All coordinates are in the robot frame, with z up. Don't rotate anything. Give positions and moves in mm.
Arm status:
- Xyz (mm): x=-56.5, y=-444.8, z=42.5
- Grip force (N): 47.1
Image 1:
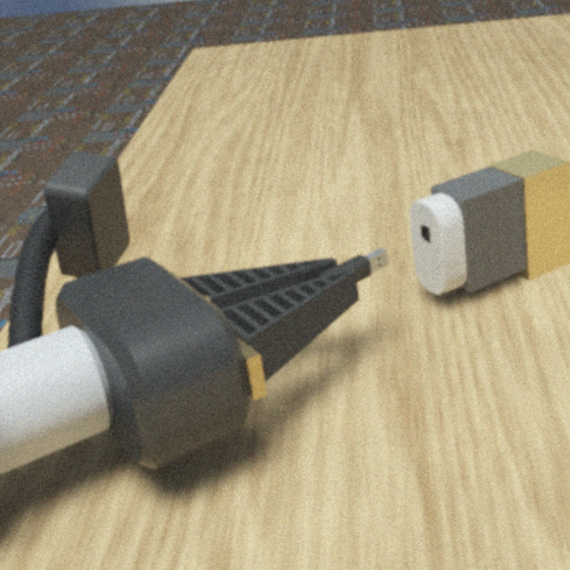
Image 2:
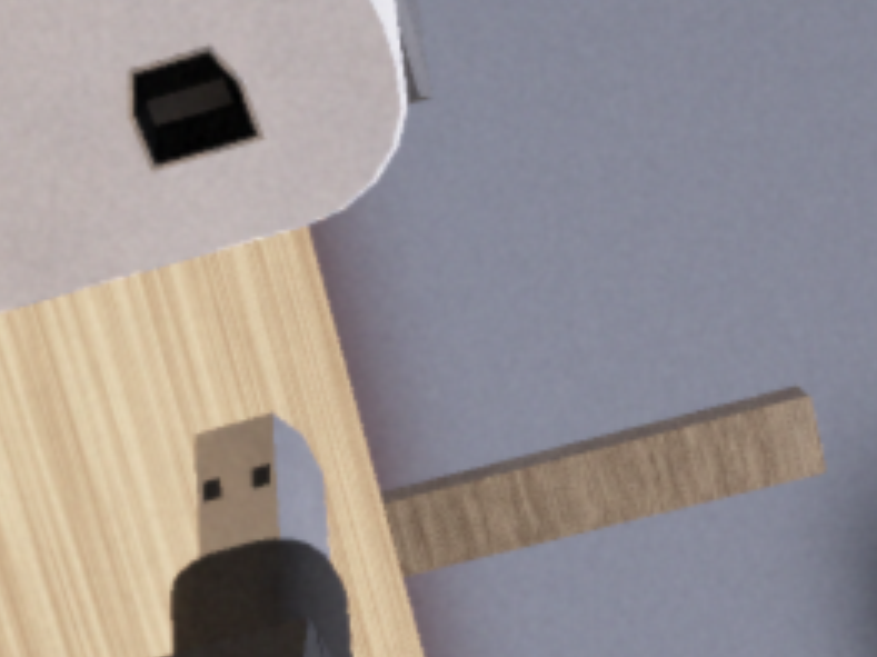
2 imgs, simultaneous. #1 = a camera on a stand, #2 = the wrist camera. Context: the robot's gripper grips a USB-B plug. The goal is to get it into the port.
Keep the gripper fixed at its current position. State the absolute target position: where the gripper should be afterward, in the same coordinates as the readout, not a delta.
x=-56.5, y=-444.8, z=42.5
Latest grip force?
47.1 N
